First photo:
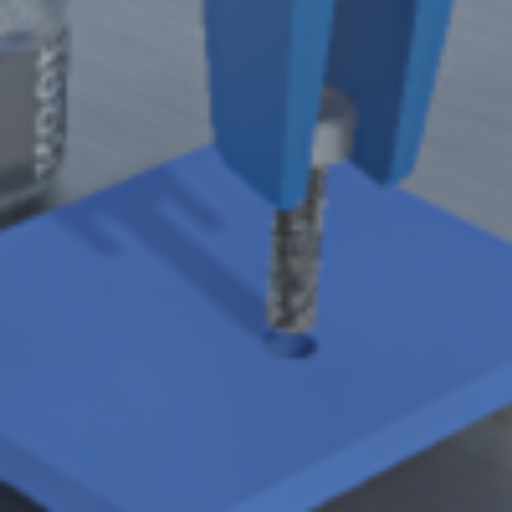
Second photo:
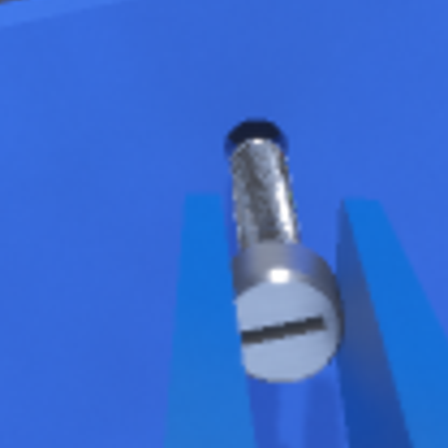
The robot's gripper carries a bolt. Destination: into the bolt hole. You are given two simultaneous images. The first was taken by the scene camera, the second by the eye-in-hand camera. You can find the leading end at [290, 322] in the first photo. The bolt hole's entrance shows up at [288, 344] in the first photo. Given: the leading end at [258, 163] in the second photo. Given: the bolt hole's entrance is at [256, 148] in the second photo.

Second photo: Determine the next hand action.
It's lined up and straight, so slide it straight in.
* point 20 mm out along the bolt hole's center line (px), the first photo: [304, 118]
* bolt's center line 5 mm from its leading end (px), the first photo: [294, 266]
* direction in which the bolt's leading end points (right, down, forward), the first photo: [-0.02, 0.92, 0.40]
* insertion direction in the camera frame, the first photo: [-0.02, 0.92, 0.40]
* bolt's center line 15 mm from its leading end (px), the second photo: [276, 288]
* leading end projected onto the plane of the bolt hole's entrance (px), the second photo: [256, 148]
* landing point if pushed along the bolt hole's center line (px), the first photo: [288, 344]
